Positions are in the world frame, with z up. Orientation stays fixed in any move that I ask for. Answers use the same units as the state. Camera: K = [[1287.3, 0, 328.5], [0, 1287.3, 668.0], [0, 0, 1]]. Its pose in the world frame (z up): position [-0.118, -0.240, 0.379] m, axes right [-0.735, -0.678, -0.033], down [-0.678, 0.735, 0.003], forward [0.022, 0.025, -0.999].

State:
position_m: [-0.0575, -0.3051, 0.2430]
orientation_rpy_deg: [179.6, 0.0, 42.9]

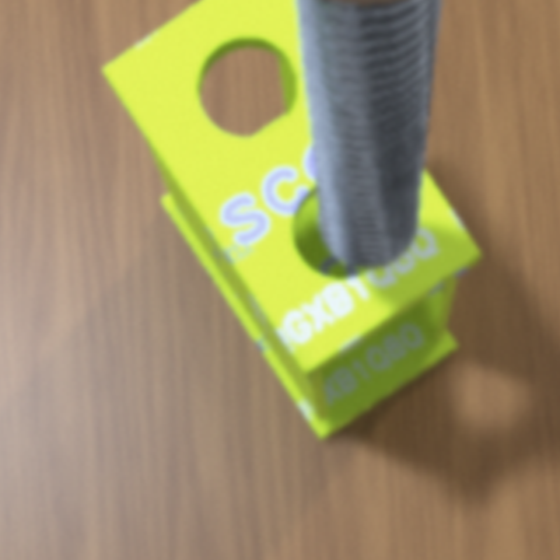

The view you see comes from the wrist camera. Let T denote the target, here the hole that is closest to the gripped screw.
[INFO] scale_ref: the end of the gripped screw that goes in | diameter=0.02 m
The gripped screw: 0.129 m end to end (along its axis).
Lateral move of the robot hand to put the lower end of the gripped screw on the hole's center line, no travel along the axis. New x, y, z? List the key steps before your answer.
Now at [-0.0575, -0.3051, 0.2430]
Move by [0.0072, 0.0007, 0.0000]
x: -0.0575 + 0.0072 = -0.0503
y: -0.3051 + 0.0007 = -0.3044
z: 0.2430 + 0.0000 = 0.2430
Final answer: [-0.0503, -0.3044, 0.2430]
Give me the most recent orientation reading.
[179.6, 0.0, 42.9]
